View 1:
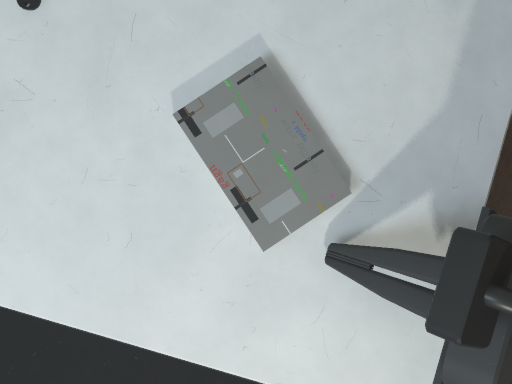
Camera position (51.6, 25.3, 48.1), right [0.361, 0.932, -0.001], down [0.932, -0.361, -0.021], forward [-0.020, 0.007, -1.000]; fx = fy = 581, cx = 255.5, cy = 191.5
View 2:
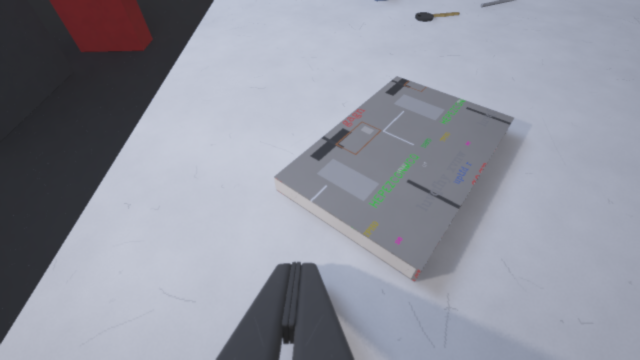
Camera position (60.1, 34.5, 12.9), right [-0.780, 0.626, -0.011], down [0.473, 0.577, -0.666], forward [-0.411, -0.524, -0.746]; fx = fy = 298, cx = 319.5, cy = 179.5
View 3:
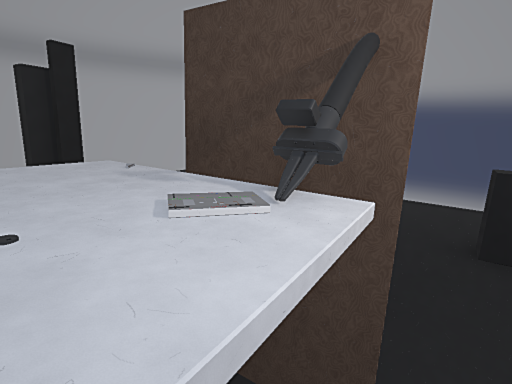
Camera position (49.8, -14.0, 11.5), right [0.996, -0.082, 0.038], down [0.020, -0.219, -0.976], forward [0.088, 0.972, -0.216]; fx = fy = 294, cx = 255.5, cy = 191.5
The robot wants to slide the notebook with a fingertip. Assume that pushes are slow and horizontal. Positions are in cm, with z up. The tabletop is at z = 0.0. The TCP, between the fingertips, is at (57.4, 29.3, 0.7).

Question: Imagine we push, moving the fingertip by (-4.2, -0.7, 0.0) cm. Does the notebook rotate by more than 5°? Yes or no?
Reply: No

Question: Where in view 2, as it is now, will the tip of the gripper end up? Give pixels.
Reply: (356, 209)

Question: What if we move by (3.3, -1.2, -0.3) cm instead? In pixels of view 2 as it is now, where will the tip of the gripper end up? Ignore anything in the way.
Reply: (216, 298)

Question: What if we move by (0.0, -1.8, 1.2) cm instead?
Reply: (271, 226)
